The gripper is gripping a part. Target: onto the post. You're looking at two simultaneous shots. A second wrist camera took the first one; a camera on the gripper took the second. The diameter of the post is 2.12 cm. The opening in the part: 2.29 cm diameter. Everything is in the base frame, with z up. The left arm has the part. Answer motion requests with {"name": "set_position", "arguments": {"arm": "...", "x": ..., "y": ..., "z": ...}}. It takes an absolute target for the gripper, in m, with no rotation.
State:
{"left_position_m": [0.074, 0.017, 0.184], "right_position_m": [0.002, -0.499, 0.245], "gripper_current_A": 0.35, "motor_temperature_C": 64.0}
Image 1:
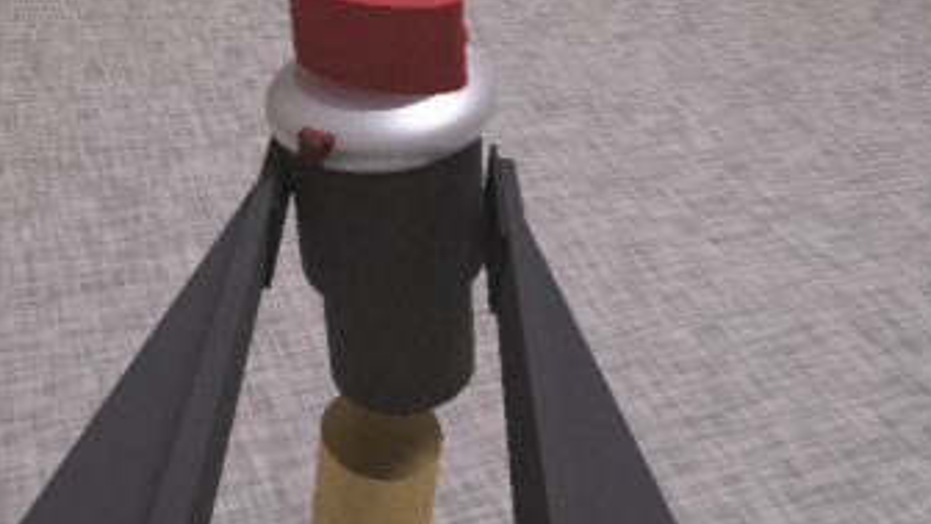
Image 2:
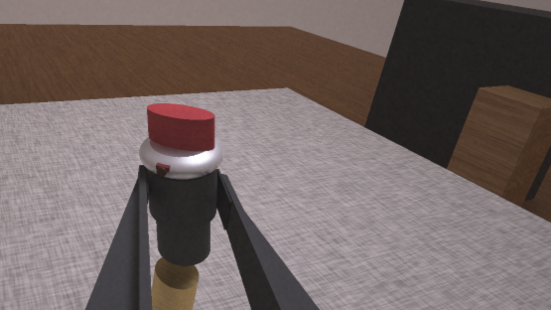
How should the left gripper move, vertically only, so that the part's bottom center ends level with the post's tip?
{"name": "set_position", "arguments": {"arm": "left", "x": 0.074, "y": 0.017, "z": 0.174}}
